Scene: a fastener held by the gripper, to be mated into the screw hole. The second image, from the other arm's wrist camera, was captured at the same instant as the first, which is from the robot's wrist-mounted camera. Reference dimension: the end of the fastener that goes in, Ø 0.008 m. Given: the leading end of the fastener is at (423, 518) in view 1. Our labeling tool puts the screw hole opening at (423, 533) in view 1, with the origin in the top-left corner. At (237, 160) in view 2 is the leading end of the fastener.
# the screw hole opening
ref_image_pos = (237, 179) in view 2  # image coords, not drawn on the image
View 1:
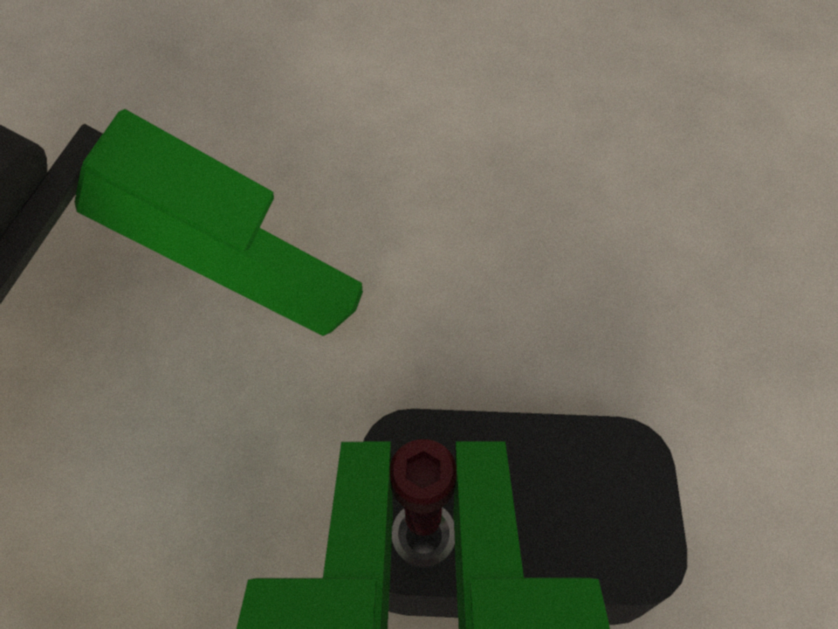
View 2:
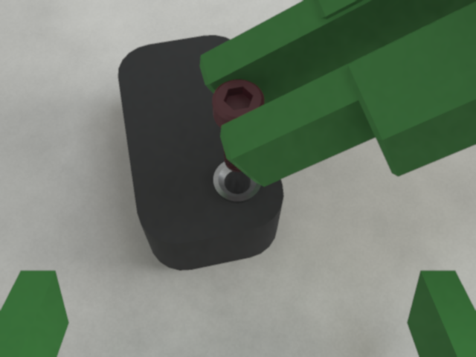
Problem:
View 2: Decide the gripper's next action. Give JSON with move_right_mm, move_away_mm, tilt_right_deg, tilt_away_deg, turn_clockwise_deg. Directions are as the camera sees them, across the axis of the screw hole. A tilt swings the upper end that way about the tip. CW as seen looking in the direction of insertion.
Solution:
{"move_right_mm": 0.0, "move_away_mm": 0.1, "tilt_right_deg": 0, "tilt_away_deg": 0, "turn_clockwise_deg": 0}
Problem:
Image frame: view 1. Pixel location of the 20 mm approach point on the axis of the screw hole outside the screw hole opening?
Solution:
(423, 507)
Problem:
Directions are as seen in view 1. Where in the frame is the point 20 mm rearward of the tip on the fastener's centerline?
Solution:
(423, 488)
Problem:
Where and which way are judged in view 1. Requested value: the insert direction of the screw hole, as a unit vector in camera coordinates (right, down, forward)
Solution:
[0.00, 0.53, 0.85]
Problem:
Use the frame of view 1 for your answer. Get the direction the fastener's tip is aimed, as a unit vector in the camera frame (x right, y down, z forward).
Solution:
[0.00, 0.53, 0.85]
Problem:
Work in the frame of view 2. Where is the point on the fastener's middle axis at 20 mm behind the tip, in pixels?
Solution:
(238, 122)
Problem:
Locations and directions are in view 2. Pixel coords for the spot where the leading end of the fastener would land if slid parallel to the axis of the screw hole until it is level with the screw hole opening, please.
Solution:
(237, 179)
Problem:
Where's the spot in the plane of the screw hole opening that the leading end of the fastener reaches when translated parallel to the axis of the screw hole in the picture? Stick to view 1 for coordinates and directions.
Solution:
(423, 533)
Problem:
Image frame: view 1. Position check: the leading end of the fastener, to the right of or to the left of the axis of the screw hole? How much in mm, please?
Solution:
0.1 mm left
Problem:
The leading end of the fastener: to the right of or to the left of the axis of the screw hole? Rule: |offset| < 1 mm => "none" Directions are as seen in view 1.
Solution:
none
